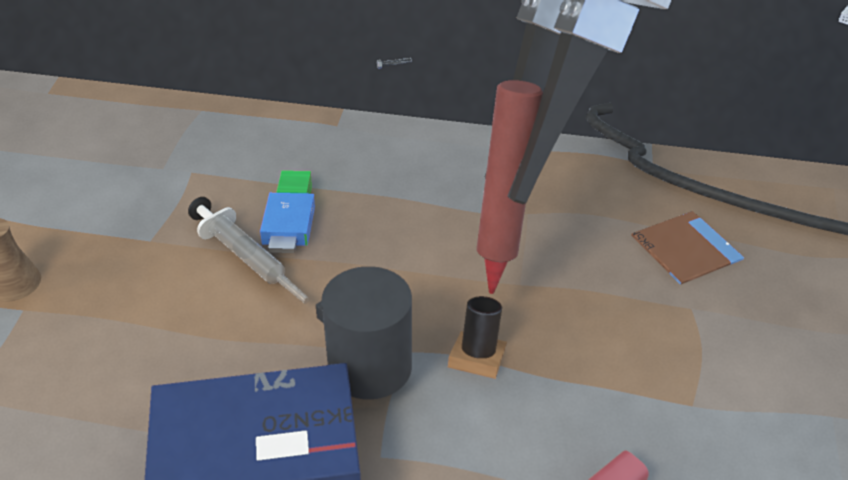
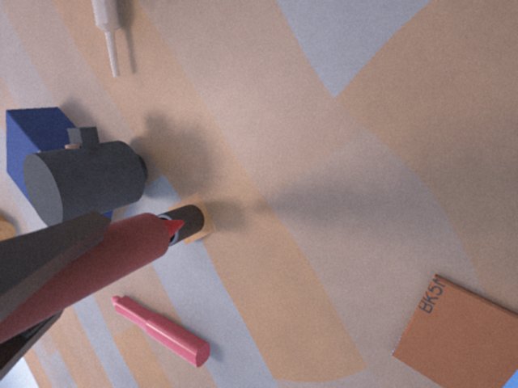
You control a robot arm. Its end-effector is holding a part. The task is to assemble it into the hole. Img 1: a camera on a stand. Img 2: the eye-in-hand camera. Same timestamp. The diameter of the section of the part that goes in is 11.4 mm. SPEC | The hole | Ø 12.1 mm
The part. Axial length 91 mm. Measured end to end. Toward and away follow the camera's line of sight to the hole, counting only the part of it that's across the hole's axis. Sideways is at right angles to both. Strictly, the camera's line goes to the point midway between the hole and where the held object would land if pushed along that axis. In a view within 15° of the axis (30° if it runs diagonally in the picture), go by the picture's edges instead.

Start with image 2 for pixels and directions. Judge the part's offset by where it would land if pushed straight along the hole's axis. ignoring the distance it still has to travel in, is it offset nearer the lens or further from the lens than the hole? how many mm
nearer the lens, 10.7 mm
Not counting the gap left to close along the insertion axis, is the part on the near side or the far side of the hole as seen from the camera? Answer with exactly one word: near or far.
near
